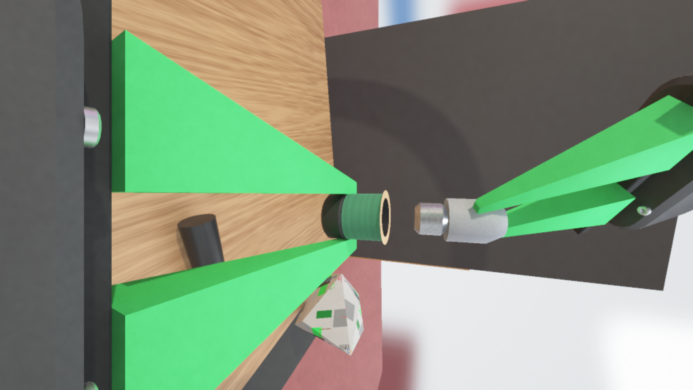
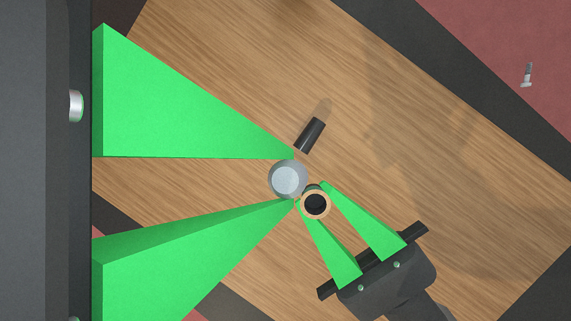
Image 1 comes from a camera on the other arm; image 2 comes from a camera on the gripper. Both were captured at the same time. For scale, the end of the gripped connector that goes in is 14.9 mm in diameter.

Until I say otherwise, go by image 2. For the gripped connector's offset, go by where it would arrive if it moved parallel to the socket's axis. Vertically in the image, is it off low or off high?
High
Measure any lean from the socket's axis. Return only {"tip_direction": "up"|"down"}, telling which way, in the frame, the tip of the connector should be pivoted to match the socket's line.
{"tip_direction": "up"}
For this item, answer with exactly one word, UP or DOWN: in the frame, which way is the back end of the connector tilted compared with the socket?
UP
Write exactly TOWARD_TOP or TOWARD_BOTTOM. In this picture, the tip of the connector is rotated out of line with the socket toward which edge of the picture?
TOWARD_BOTTOM
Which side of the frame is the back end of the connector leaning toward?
Left
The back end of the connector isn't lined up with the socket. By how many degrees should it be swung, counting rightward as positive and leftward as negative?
+4°
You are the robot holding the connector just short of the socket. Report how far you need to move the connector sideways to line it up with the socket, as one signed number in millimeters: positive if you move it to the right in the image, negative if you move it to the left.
+14.6 mm
